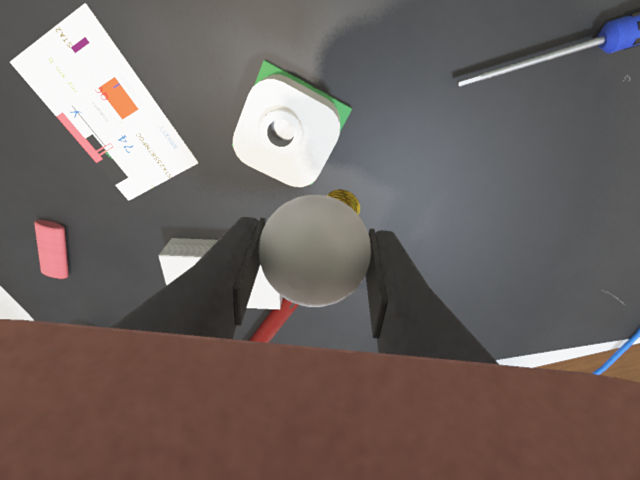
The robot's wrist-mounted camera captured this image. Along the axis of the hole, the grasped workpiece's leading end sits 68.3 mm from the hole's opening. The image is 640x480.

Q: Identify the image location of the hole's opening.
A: (280, 133)
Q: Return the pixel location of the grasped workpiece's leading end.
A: (341, 206)
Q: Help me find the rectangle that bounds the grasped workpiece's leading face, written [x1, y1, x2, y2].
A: [324, 188, 359, 222]
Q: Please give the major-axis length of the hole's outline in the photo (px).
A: 29
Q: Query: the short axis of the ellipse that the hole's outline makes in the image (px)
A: 26
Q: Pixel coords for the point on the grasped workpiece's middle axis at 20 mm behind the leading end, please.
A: (323, 235)
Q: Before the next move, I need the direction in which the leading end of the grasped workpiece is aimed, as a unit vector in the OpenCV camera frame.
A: [0.29, -0.48, 0.83]
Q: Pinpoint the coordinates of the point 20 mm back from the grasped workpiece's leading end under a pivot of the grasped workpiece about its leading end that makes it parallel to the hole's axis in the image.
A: (342, 239)
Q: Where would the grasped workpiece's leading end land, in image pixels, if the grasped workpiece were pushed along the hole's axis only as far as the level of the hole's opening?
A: (340, 143)
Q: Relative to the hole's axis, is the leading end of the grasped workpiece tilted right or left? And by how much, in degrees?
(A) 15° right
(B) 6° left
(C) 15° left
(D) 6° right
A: A
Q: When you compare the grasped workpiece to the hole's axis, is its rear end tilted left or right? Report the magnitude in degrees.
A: 15° left
